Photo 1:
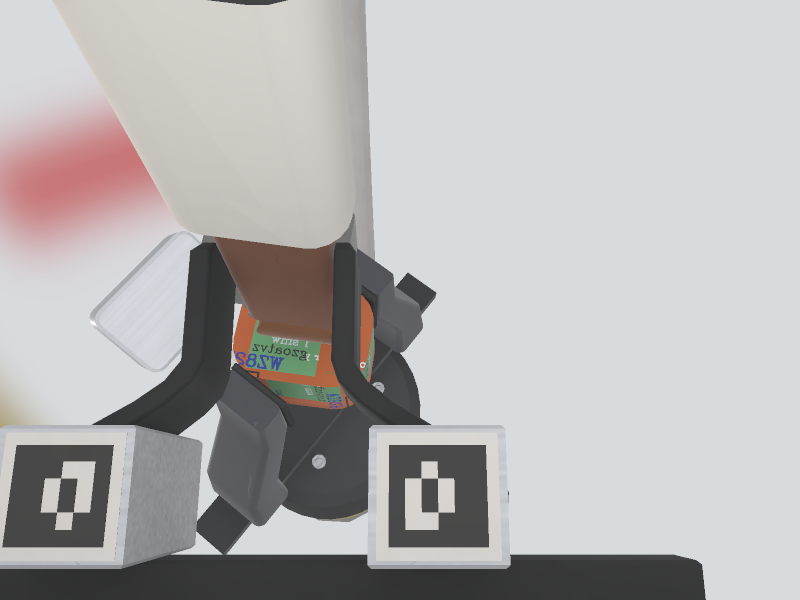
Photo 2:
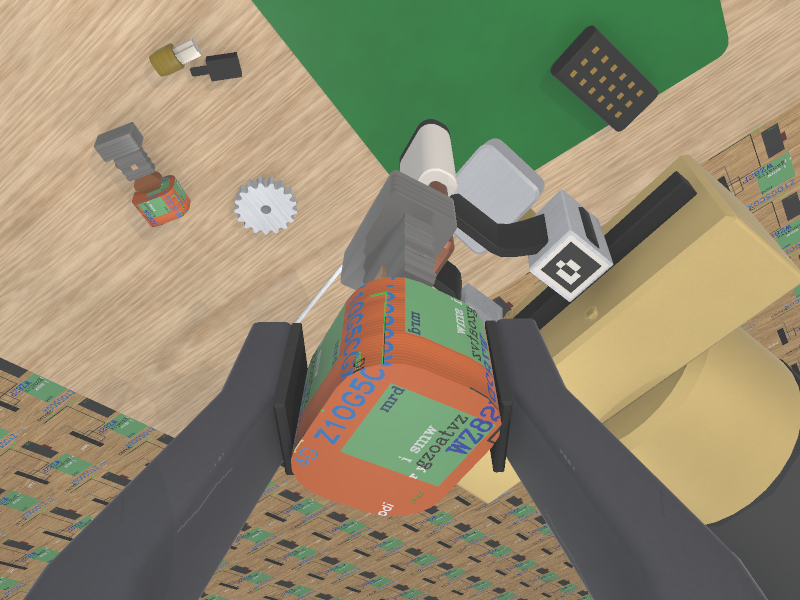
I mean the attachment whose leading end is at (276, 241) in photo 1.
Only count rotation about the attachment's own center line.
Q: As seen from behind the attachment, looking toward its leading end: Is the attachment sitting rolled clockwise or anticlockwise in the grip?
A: clockwise
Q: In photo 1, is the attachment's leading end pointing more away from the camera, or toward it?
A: toward
